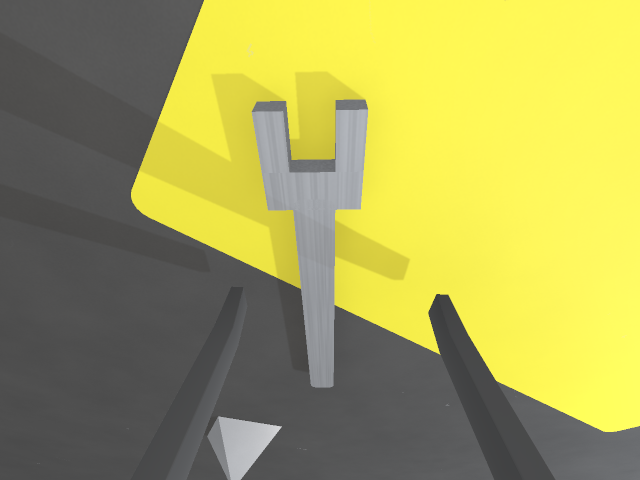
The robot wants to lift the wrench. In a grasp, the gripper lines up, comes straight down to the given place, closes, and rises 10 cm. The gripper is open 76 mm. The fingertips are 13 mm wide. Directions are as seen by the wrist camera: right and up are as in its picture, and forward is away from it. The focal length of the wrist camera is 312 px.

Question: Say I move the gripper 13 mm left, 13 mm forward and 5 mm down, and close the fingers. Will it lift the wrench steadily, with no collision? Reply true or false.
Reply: true
